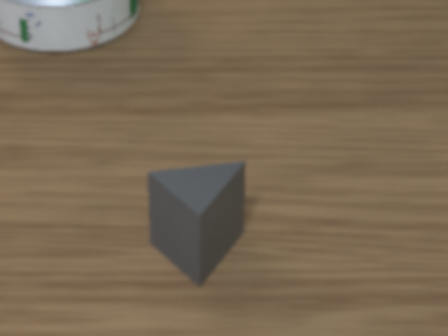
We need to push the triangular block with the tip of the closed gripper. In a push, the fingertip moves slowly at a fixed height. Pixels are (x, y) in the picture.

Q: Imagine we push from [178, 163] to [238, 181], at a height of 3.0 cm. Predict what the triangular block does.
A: It slides, and turns clockwise by about 30° (seen from above).

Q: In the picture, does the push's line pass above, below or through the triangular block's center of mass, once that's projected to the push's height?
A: Above it

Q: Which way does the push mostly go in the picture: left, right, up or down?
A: right
